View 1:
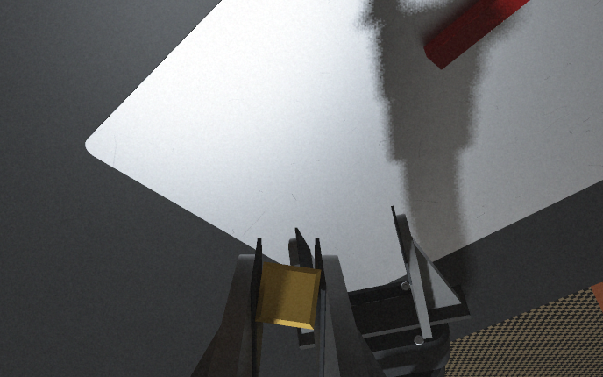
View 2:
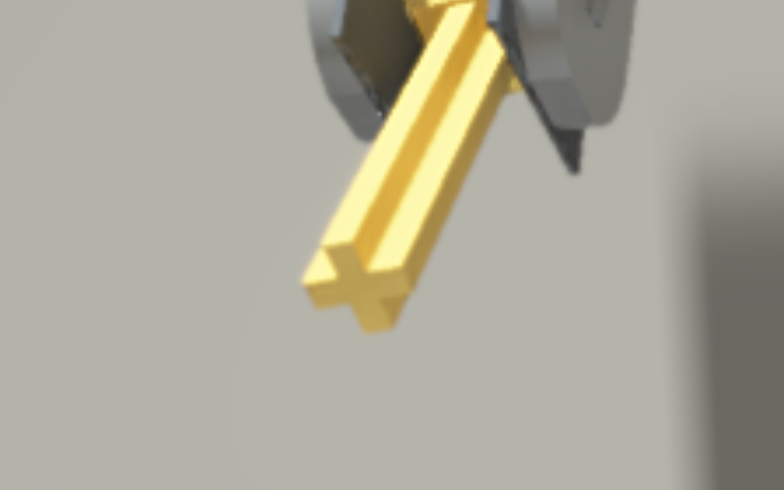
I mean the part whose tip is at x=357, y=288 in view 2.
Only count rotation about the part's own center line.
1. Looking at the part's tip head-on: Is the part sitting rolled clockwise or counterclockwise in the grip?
counterclockwise
